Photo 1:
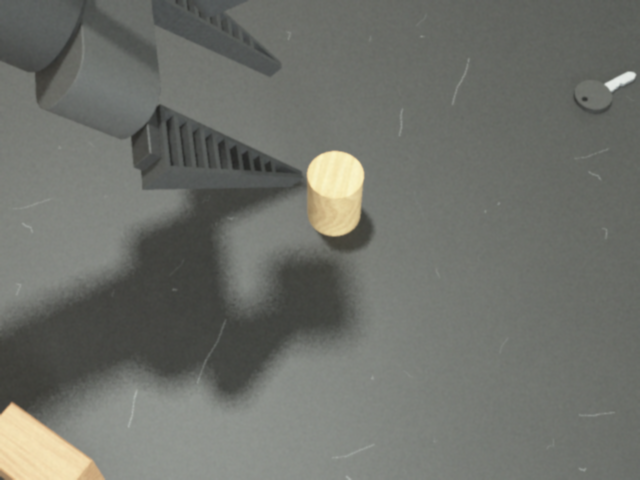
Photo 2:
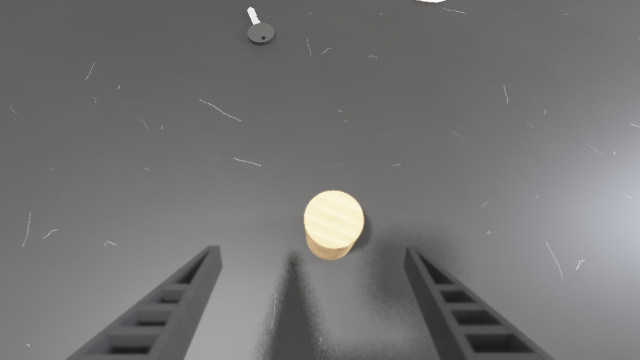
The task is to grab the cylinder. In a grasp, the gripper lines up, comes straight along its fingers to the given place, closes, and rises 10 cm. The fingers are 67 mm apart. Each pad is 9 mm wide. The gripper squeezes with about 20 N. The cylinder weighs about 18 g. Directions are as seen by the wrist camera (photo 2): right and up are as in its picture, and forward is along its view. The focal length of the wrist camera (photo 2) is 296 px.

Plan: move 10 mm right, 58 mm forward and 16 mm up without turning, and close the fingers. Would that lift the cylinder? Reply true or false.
true

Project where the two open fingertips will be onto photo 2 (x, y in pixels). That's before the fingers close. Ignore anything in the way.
[274, 201] and [393, 202]

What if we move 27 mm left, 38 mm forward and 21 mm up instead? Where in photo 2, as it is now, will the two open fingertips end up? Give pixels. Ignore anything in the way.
[192, 194] and [328, 195]

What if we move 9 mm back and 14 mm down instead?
[211, 306] and [413, 306]
